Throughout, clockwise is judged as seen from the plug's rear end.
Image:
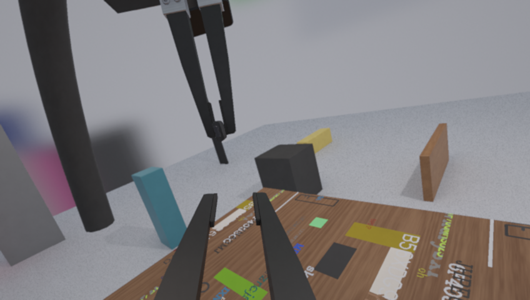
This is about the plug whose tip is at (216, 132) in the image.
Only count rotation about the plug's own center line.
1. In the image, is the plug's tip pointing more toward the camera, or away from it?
Toward

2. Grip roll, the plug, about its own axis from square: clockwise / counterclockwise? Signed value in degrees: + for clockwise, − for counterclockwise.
4
